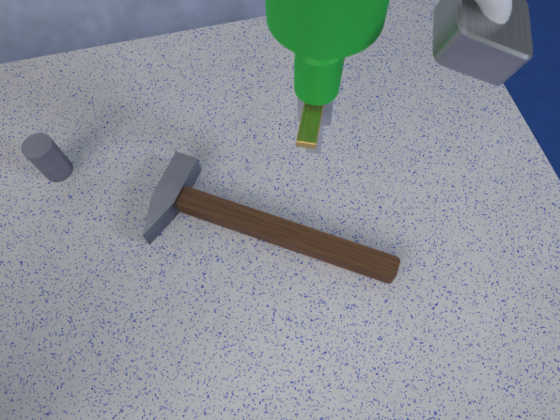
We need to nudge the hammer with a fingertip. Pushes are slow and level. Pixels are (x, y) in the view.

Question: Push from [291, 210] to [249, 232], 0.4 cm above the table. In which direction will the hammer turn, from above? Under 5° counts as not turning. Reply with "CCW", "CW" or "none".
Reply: CW
